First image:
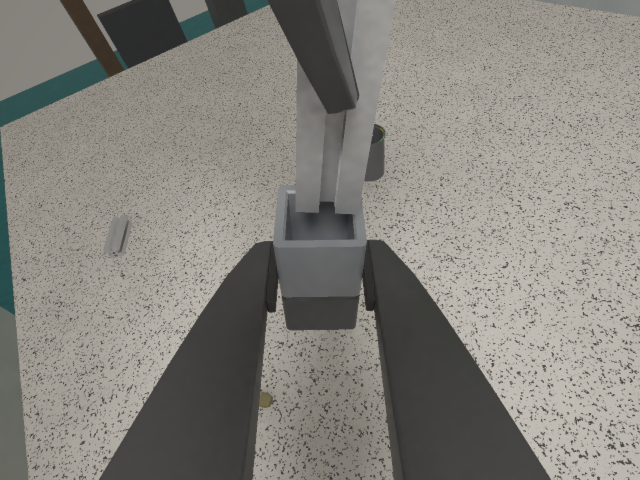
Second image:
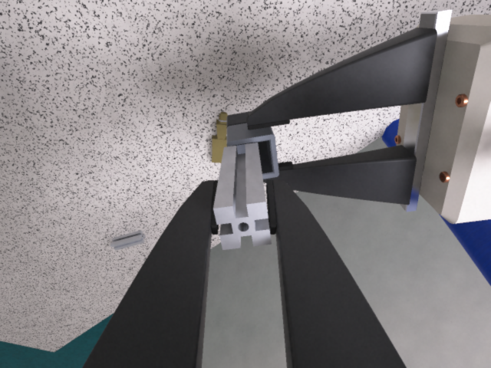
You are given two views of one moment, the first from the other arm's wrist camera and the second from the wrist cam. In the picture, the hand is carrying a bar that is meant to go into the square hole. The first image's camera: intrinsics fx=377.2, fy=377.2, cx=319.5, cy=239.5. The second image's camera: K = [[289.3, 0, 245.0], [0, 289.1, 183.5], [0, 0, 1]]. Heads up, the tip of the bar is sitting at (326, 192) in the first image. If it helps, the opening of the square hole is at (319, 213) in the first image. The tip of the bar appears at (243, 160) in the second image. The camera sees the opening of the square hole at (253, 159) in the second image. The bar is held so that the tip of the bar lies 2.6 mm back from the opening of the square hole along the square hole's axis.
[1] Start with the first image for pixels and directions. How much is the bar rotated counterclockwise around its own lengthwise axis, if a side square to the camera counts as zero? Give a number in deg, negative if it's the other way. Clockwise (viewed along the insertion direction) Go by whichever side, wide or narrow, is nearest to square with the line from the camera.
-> 4
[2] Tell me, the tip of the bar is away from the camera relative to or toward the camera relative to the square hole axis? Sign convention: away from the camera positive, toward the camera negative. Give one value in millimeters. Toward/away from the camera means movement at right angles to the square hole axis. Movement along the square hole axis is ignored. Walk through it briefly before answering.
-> The first image: tip at (326, 192), square hole at (319, 213)
The second image: tip at (243, 160), square hole at (253, 159)
Let g be the gap along the axis, d the offset away from the first image's camera, and s the offset to the right in the first image
s ≈ 1.8 mm
In the first image it looks 5.2 mm out along the axis: 0.71 g + 0.71 d - 0.01 s = 5.2
In the second image it looks -4.7 mm across the axis (right is positive): -1.0 d + 0.04 s = -4.7
Solving: g = 2.6 mm, d = 4.8 mm
Answer: 4.8
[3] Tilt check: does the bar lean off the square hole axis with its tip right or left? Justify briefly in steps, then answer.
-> Tip at (326, 192)
30 mm back along its center line: (337, 72)
If it were straight, that would be at (327, 75)
The difference has a component of 10.1 px right
At about 5.19 px/mm, that's 10.1 / 5.19 = 1.9 mm
Its tail end leans asin(1.9 / 30) = 4° that way, so its tip points left
Answer: left
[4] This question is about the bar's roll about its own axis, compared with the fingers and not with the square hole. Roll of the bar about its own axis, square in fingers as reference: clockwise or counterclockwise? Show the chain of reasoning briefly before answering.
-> Across its tip, its midline runs from (296, 191) to (356, 194)
Square in the fingers, that would run from (297, 188) to (356, 196)
So it's rolled about 8° counterclockwise
Answer: counterclockwise
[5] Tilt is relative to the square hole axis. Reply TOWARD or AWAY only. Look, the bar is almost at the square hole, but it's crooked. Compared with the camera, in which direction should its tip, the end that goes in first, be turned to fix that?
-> AWAY
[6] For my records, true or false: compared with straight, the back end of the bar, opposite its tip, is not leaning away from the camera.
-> False
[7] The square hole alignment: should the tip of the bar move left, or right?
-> left
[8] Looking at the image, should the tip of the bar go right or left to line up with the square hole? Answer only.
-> left
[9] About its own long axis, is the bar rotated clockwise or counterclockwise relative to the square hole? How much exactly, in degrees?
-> 1° clockwise
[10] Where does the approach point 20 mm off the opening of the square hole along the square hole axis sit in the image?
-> (318, 145)
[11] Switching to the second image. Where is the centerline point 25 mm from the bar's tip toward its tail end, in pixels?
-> (243, 185)
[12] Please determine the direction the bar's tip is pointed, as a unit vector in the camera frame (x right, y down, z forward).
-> [-0.01, -0.45, 0.89]
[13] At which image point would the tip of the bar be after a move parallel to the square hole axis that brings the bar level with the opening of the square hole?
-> (243, 158)
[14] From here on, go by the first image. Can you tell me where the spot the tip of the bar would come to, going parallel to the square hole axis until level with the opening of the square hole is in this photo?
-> (326, 200)
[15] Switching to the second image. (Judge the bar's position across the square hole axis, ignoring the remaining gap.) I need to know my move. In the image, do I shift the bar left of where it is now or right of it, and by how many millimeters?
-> Right of it, 4.8 mm
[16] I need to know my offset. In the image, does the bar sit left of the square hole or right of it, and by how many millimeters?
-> Left of it, 4.8 mm
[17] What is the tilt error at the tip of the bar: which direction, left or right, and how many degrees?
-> Right, 2°
